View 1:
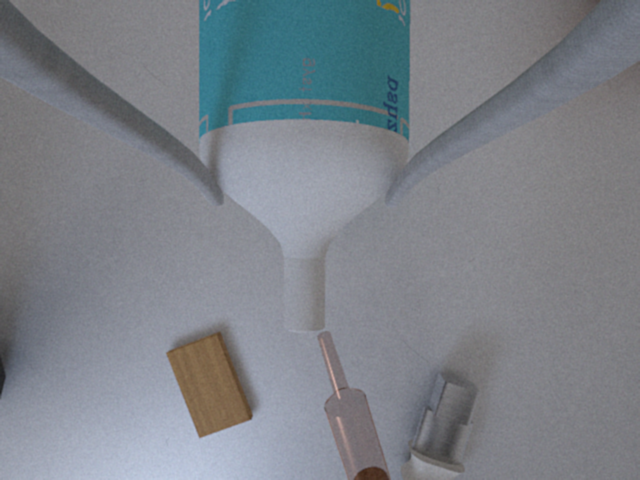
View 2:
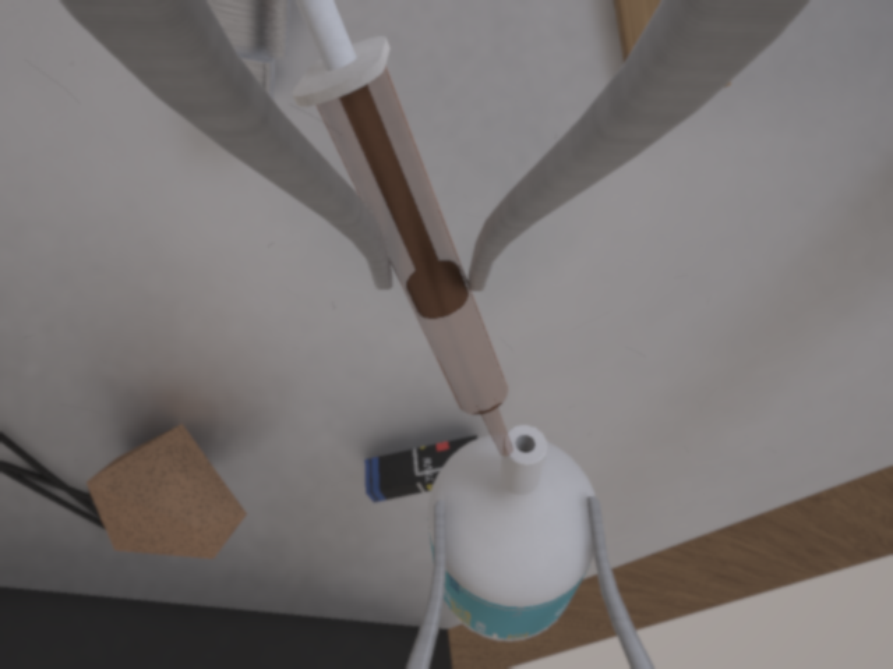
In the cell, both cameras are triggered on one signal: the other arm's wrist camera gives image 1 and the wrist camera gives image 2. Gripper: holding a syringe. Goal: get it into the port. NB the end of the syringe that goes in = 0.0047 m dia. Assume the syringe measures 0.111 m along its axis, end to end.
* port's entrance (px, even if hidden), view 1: [304, 327]
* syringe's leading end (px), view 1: [323, 334]
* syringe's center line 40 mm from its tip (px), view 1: [361, 454]
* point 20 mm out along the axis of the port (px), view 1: [304, 399]
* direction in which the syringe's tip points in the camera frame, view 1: [-0.28, -0.93, -0.22]
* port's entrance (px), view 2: [525, 443]
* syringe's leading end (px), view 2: [506, 450]
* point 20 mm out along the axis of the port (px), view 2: [532, 402]
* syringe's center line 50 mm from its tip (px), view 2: [442, 300]
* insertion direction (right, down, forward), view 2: [0.03, 0.63, 0.78]
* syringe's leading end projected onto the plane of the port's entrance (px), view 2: [505, 452]
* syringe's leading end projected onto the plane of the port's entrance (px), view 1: [323, 329]

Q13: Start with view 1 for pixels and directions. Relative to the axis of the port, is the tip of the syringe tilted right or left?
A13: left

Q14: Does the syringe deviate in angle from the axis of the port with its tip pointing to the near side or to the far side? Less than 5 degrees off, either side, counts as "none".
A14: near side

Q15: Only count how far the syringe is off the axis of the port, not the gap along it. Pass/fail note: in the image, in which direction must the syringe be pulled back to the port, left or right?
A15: Left
